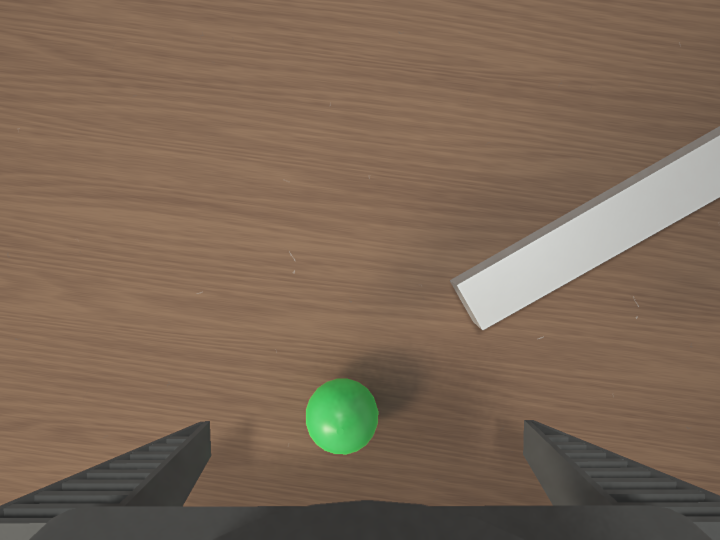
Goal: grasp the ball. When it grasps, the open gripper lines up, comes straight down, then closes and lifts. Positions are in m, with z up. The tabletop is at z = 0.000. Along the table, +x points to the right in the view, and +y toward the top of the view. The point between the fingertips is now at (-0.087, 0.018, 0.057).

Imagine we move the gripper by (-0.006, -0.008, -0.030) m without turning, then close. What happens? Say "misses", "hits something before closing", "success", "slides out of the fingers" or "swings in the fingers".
slides out of the fingers

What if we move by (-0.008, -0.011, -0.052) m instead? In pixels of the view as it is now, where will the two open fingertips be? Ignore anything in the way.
(232, 409) and (463, 408)

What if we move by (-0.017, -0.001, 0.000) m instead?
(158, 440) and (470, 439)

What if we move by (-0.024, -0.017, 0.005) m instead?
(130, 494) and (449, 494)

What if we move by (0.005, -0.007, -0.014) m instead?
(238, 440) and (523, 439)

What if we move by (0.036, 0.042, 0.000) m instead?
(319, 310) and (642, 308)

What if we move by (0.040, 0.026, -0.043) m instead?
(341, 329) and (589, 328)

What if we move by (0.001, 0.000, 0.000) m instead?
(212, 438) and (525, 437)

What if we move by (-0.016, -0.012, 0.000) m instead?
(163, 474) and (473, 473)
